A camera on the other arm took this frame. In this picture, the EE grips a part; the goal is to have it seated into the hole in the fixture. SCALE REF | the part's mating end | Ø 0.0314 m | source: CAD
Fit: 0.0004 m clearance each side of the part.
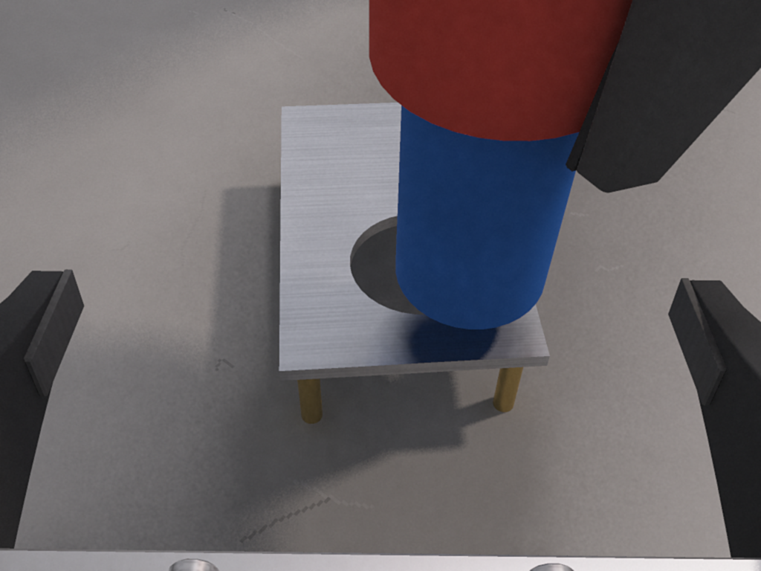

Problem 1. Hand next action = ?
Tilt the part's upper end 3.2° further from the camera, pivoting on its leading end. Shift the part 11.4 mm to the left and 12.0 mm further from the camera. Then guide it straight in.
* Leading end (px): (470, 268)
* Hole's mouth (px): (419, 261)
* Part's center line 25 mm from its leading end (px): (483, 181)
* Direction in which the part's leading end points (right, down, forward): [-0.01, 0.62, 0.78]
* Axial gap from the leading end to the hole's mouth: 12.0 mm
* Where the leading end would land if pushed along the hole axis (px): (464, 305)
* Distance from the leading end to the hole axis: 16.5 mm
